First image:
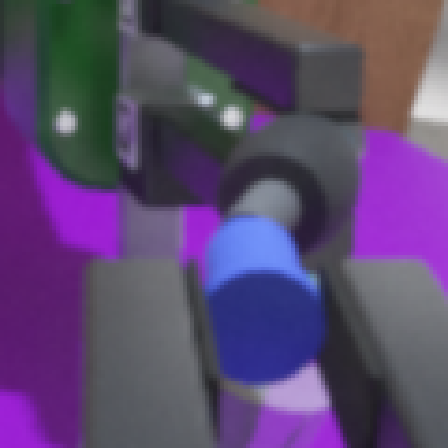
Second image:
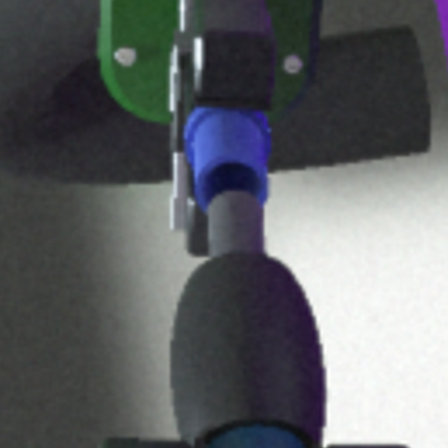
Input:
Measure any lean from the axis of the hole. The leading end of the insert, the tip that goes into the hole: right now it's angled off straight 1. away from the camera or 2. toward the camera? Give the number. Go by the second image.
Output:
2

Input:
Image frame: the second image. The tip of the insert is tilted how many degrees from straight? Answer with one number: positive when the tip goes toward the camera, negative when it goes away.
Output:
+16°
